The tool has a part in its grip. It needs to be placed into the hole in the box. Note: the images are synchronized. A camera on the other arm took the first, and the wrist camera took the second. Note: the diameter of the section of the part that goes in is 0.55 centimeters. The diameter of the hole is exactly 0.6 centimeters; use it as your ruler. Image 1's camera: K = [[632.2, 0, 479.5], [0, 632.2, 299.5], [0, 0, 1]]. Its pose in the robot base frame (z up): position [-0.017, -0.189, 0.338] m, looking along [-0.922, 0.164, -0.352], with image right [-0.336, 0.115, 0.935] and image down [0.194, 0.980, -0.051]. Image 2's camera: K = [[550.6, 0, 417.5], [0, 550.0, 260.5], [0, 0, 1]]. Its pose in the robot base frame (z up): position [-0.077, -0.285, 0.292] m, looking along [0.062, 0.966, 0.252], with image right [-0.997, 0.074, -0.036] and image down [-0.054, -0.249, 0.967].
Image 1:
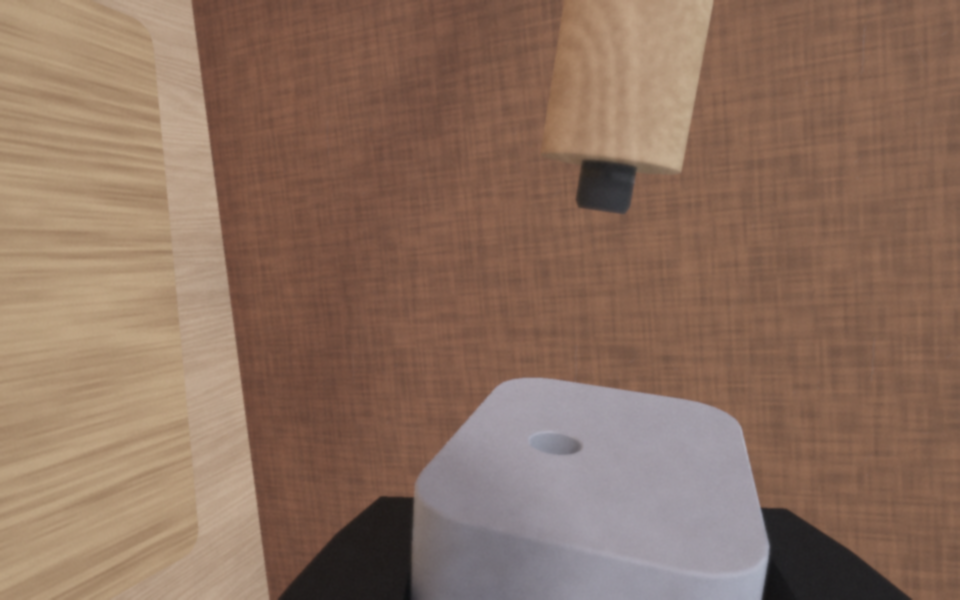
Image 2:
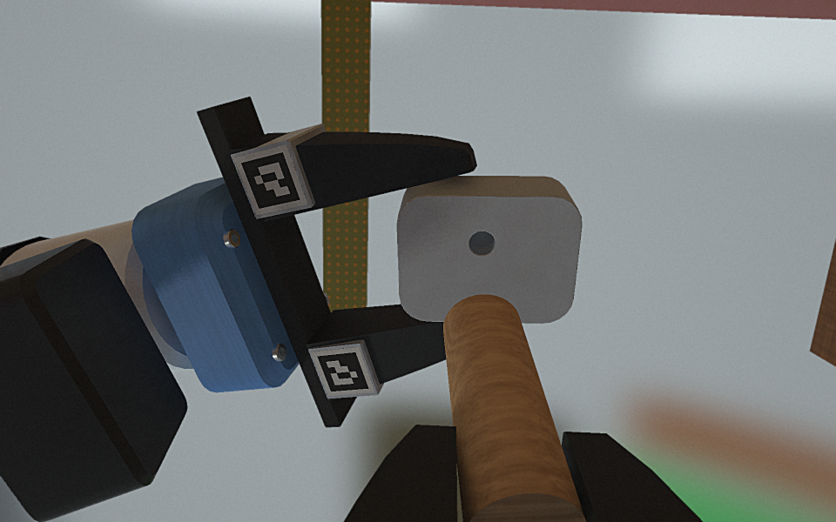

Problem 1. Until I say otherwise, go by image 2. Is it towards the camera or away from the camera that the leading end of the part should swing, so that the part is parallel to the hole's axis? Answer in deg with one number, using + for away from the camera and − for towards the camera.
4
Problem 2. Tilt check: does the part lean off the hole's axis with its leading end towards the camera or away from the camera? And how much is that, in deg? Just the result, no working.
Towards, 4°
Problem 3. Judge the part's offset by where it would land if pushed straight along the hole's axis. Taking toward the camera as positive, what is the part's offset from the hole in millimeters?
-2.6 mm
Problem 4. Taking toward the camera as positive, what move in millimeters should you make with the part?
2.6 mm
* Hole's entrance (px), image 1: (555, 442)
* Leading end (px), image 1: (601, 210)
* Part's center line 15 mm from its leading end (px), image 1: (627, 58)
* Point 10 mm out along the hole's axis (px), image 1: (562, 359)
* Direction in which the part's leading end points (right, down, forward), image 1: [-0.14, 0.98, 0.15]
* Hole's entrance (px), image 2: (482, 243)
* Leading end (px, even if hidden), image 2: (478, 312)
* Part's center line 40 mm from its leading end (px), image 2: (516, 491)
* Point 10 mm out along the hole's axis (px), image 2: (484, 261)
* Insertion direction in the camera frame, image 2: [0.06, -0.42, 0.91]
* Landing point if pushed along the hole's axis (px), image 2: (474, 254)
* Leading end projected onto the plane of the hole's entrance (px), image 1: (577, 453)
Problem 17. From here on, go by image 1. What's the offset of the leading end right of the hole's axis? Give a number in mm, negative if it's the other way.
2.6
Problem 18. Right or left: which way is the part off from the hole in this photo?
It's off to the right.
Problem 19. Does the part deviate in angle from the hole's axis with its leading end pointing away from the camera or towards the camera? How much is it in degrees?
Towards, 4°
